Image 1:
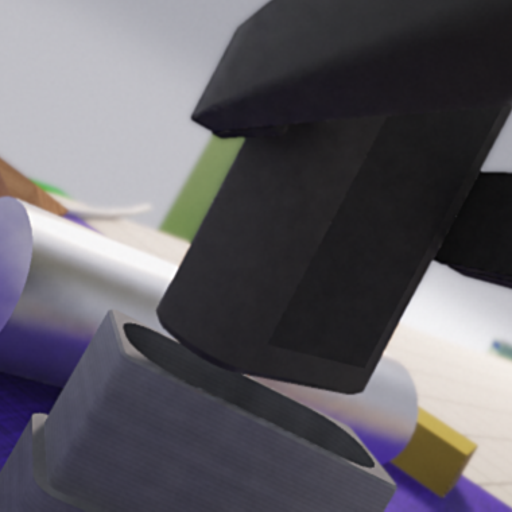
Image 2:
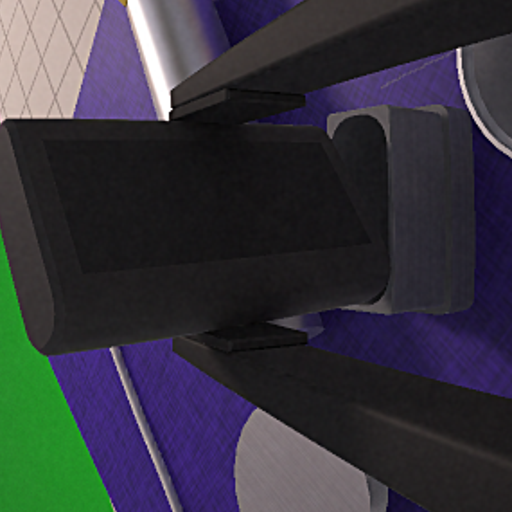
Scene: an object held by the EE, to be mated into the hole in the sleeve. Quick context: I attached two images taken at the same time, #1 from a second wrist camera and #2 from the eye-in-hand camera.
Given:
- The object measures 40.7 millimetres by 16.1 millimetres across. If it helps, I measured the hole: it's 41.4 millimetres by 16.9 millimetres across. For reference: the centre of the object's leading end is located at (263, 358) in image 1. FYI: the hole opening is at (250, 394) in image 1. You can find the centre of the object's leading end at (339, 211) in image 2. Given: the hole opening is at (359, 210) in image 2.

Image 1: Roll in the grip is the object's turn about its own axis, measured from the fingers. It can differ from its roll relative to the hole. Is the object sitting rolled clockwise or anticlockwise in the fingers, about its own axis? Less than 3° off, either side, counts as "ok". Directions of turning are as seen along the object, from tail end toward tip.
anticlockwise
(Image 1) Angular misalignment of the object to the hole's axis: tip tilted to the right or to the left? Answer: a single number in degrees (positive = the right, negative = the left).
2
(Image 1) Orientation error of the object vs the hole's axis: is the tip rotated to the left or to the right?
right
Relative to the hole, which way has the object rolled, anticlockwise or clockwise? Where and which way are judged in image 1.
anticlockwise
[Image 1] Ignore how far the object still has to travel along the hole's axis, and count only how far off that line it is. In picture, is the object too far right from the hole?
No
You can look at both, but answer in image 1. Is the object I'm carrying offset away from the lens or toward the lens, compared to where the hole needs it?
It's offset away from the lens.
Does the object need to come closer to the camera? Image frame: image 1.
Yes.
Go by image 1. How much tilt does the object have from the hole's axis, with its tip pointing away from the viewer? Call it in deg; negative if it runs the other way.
1
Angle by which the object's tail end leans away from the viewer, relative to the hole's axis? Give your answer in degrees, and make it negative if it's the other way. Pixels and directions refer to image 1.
-1
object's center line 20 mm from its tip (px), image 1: (327, 235)
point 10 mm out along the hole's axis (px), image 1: (285, 333)
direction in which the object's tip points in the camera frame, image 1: [-0.46, 0.89, 0.03]
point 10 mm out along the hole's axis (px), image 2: (328, 210)
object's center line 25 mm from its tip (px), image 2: (251, 217)
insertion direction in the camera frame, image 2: [0.90, 0.00, 0.43]
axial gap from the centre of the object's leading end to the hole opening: 5.0 mm
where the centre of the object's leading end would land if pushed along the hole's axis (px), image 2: (354, 211)
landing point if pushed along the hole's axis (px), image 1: (245, 389)
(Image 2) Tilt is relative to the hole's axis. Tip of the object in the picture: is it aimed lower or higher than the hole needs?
higher
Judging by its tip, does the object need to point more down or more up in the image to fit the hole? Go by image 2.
down
